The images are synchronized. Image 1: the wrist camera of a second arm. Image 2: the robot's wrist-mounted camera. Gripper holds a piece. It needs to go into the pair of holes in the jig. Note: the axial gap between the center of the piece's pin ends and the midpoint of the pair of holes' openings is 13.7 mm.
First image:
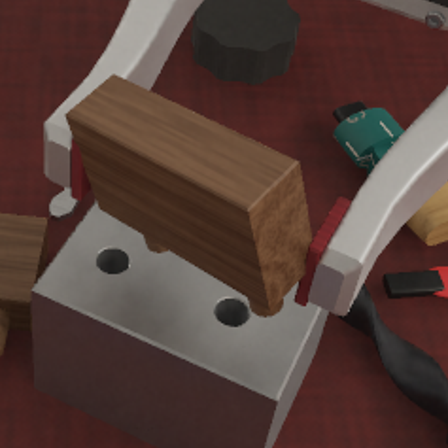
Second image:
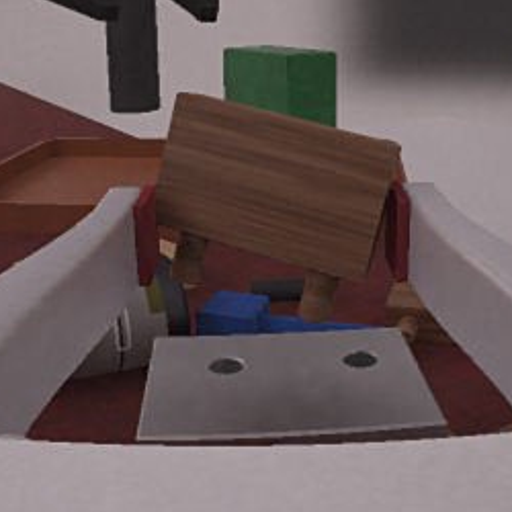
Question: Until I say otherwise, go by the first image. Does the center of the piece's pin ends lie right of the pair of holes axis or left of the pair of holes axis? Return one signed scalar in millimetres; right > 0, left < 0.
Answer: +8.0
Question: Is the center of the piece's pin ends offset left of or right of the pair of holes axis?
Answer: Right
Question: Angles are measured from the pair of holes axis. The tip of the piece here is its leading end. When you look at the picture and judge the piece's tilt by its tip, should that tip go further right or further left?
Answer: The tip should go further left.
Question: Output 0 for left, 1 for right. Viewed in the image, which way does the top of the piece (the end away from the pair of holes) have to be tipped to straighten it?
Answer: 1
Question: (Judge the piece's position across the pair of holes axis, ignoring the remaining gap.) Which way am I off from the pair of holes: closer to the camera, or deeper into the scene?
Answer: Closer to the camera.
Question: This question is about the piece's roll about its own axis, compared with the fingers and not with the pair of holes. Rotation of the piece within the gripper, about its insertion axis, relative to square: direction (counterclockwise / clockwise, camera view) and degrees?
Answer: clockwise, 14°
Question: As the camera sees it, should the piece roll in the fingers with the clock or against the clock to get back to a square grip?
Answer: against the clock
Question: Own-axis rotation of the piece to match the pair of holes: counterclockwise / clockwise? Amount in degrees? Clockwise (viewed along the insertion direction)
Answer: Counterclockwise, 18 degrees
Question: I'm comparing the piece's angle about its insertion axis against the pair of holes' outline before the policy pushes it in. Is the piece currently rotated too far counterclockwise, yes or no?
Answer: No.
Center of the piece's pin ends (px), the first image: [212, 272]
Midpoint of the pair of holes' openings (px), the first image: [171, 285]
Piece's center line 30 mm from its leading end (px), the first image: [183, 169]
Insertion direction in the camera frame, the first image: [-0.04, 0.68, 0.73]
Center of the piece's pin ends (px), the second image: [247, 299]
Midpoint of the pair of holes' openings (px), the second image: [293, 362]
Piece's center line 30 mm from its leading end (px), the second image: [281, 160]
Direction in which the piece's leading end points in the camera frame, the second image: [-0.23, 0.97, 0.10]
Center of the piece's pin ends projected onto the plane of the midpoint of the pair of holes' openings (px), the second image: [249, 358]
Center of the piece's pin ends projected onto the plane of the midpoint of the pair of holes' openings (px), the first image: [205, 312]
